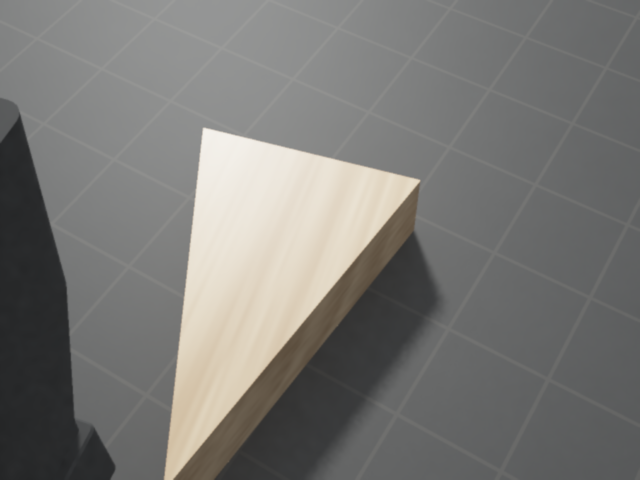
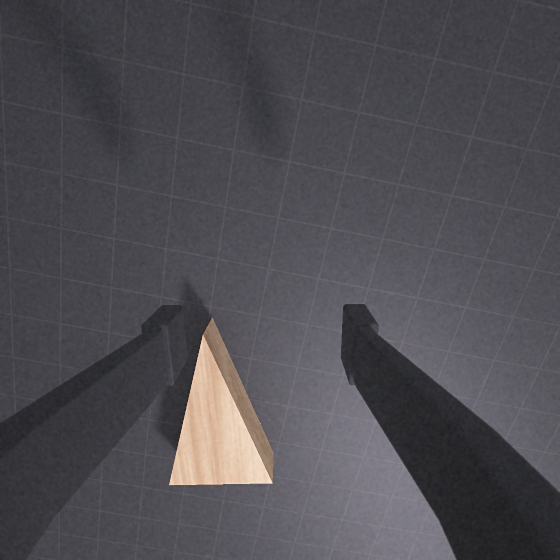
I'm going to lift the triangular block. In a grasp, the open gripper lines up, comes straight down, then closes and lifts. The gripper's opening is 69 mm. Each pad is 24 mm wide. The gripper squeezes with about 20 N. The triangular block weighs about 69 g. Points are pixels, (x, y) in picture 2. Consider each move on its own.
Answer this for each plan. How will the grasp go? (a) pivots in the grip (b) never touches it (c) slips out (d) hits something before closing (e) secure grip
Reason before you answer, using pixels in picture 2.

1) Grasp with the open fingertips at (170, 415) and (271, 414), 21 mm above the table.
Way in: clear.
The fingers overlap it by 6 mm from their tips.
Width at the pads: 47 mm
Once gripped, the pads press on it about 20° from head-on.
Weight: about 69 g
Center of mass: (219, 425), 14 mm horizontally from the middle of where it's gripped
The pads can hold that.
Answer: e

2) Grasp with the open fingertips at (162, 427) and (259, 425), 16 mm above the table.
Way in: clear.
The fingers overlap it by 11 mm from their tips.
Width at the pads: 56 mm
Once gripped, the pads press on it about 20° from head-on.
Weight: about 69 g
Center of mass: (219, 425), 1 mm horizontally from the middle of where it's gripped
The pads can hold that.
Answer: e
